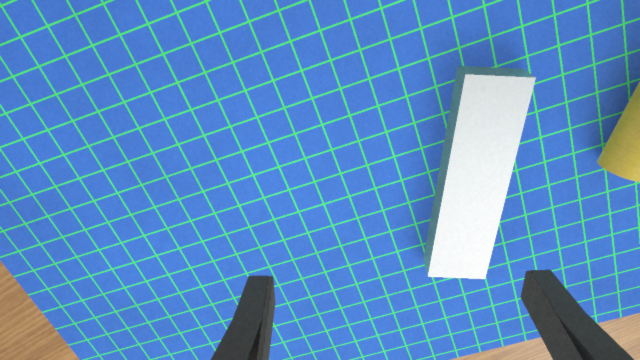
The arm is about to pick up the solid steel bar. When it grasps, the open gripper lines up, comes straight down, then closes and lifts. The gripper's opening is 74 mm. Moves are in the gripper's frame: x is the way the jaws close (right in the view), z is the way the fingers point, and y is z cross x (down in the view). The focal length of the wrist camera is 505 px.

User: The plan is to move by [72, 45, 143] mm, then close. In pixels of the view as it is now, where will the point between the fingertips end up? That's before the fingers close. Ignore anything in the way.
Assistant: [484, 186]

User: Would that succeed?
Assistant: Yes.

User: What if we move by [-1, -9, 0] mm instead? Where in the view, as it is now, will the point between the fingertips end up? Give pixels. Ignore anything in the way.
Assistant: [395, 262]

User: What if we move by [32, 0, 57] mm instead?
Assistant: [458, 191]
